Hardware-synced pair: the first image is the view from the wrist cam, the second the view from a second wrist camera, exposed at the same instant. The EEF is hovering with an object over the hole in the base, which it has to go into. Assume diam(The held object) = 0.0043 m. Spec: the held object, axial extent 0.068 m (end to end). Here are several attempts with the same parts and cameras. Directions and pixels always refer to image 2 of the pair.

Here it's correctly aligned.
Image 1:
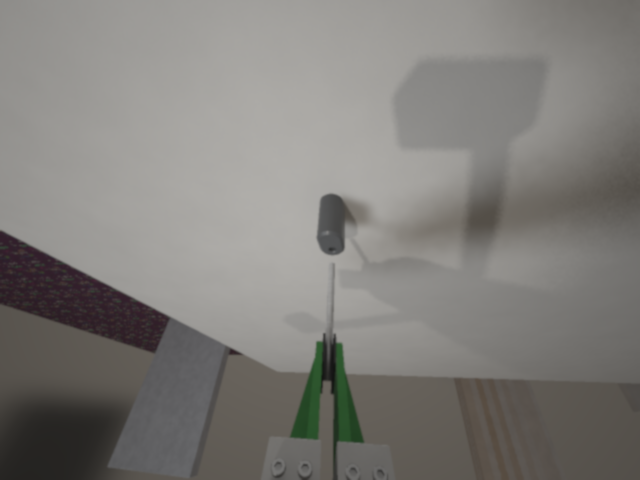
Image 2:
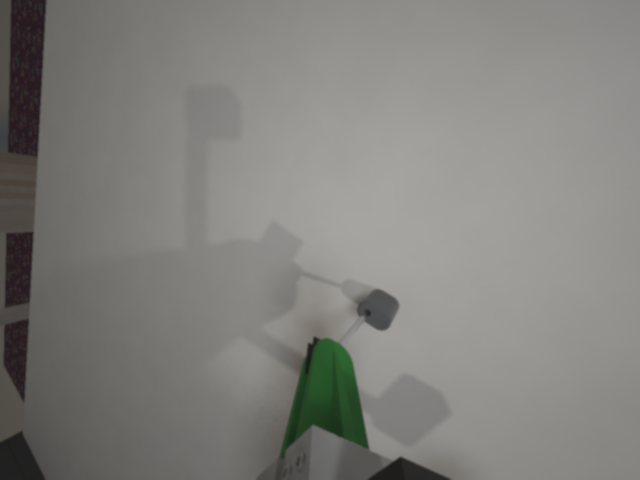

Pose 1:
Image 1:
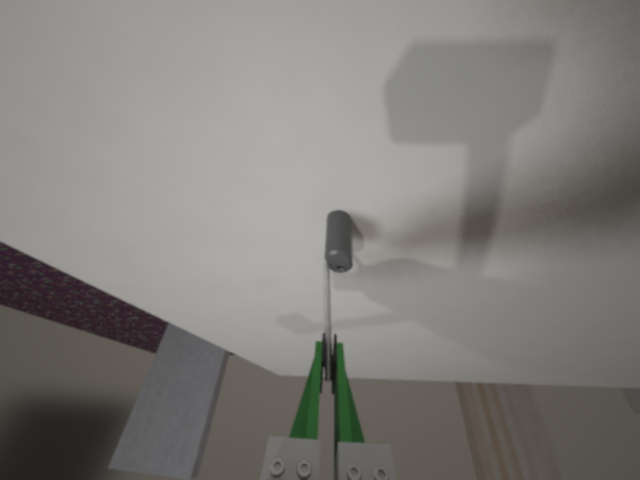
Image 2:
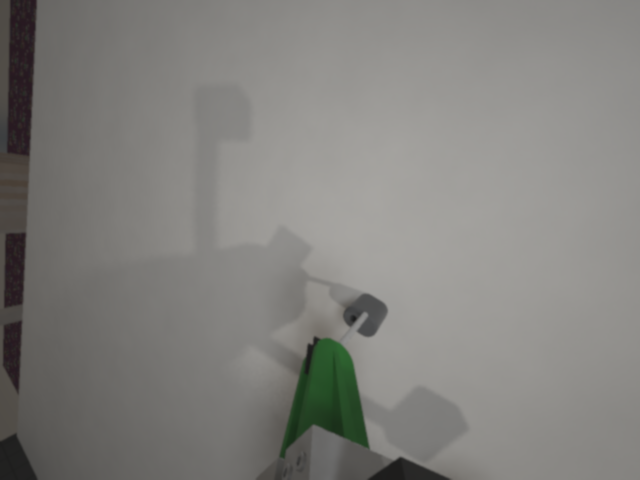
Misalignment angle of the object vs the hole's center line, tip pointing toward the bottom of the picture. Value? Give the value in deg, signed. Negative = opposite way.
-3.1
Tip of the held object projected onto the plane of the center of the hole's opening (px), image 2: (365, 314)
